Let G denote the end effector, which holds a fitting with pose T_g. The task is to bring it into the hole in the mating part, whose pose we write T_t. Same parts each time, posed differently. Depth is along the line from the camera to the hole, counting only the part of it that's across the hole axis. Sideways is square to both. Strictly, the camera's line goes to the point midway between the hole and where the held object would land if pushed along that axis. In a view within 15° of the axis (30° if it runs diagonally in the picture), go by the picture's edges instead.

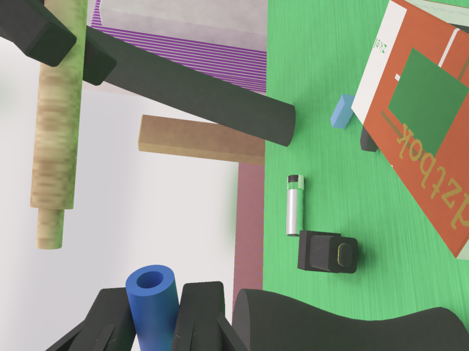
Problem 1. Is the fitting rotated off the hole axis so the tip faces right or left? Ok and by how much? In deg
17 deg left

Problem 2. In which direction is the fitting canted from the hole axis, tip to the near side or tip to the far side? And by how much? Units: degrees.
21 deg to the near side
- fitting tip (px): [48, 247]
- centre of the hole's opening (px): [150, 279]
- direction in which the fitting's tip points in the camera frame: [-0.07, 1.00, -0.01]
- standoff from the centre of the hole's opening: 5.5 mm

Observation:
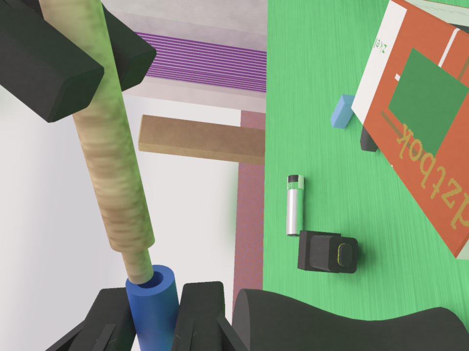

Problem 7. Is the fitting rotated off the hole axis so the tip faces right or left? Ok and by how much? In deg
2 deg right

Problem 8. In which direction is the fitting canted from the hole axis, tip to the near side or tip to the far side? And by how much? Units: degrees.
3 deg to the far side
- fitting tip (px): [141, 275]
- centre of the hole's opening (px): [150, 279]
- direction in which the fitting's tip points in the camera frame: [0.10, 0.88, 0.46]
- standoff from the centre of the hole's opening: 0.3 mm

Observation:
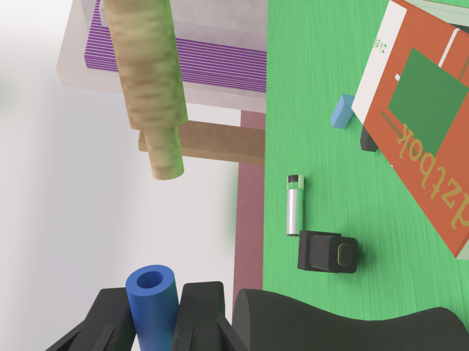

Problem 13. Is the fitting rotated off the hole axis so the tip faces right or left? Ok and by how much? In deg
1 deg right

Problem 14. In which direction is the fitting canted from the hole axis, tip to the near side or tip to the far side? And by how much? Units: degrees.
1 deg to the near side
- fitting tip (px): [168, 173]
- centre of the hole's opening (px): [150, 279]
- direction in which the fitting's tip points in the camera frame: [0.11, 0.91, 0.40]
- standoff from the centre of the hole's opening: 26.6 mm

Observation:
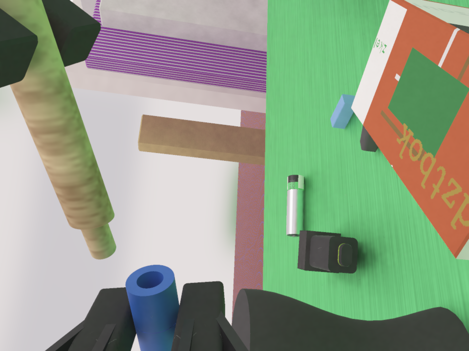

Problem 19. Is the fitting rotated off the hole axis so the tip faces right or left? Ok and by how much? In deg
5 deg right

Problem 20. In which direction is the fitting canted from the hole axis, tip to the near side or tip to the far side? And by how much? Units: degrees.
7 deg to the far side
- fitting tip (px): [104, 250]
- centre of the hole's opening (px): [150, 279]
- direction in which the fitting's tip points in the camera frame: [0.11, 0.83, 0.54]
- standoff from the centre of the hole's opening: 5.9 mm

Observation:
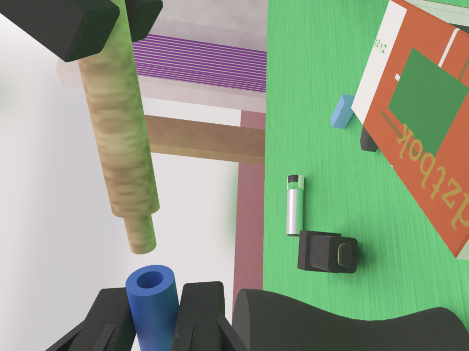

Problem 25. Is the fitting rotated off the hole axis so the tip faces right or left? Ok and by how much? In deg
0 deg

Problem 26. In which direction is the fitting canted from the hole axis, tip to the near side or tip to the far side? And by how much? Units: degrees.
0 deg
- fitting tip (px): [143, 247]
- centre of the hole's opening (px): [150, 279]
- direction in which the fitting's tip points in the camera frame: [0.08, 0.91, 0.42]
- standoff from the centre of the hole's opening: 8.0 mm
